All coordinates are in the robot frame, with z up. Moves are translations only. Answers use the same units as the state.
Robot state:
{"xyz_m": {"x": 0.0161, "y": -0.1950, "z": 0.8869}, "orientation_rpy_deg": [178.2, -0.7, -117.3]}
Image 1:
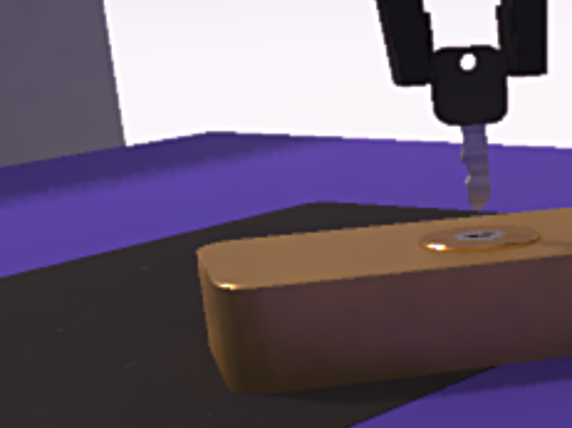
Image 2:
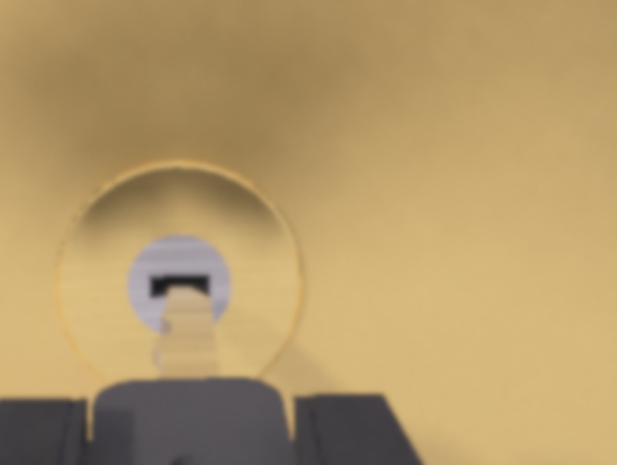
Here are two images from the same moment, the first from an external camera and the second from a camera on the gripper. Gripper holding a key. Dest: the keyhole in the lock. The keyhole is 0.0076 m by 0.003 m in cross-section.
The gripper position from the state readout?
{"x": 0.0161, "y": -0.1950, "z": 0.8869}
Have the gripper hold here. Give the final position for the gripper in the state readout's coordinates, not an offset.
{"x": 0.0161, "y": -0.1950, "z": 0.8869}
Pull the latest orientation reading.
[178.2, -0.7, -117.3]
